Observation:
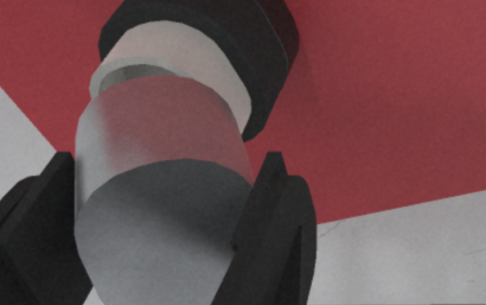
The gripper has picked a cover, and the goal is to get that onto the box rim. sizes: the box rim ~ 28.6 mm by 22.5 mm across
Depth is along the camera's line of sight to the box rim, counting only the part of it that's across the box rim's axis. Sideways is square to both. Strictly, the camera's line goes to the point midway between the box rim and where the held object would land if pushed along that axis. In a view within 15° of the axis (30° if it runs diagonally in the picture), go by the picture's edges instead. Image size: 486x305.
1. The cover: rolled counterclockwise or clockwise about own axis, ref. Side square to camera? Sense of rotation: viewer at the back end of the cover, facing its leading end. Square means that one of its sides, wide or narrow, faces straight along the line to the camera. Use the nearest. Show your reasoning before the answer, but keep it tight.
Across its leading end, its midline runs from [88, 175] to [241, 138]
Square to the camera, that would run from [85, 166] to [243, 147]
So it's rolled about 8° counterclockwise
Answer: Counterclockwise
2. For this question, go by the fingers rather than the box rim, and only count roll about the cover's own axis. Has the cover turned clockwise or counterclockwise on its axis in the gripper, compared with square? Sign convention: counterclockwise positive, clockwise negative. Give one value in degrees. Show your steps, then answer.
Across its leading end, its midline runs from [88, 175] to [241, 138]
Square in the fingers, that would run from [87, 173] to [242, 140]
So it's rolled about 2° counterclockwise
Answer: 2
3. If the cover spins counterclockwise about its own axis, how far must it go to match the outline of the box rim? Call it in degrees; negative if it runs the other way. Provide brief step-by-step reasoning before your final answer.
Across its leading end, its midline runs from [88, 175] to [241, 138]
Matched to the box rim, that would run from [98, 190] to [234, 123]
So it's rolled about 15° clockwise
Answer: 15
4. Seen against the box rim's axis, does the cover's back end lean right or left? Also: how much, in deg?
Right, 16 degrees
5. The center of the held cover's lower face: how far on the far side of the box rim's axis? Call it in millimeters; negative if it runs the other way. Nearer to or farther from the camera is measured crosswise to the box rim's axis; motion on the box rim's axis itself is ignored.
-5.6
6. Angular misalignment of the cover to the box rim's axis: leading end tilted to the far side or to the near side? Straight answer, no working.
Far side
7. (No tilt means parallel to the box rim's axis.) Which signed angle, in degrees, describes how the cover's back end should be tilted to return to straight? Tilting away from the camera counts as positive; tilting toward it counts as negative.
+22°
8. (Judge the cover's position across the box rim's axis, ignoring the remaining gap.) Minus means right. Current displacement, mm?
-3.7 mm
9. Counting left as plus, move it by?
3.7 mm
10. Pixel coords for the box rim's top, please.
[163, 119]
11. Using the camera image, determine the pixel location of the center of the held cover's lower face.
[167, 156]
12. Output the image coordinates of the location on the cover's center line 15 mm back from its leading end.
[174, 200]
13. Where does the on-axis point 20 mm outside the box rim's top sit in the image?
[122, 188]
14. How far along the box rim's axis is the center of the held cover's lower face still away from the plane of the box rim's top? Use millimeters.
13.9 mm
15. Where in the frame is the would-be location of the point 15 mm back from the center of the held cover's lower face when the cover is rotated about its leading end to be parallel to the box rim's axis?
[135, 214]
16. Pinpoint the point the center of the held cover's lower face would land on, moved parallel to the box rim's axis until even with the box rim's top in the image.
[193, 110]
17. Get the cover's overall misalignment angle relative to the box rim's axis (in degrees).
27 degrees
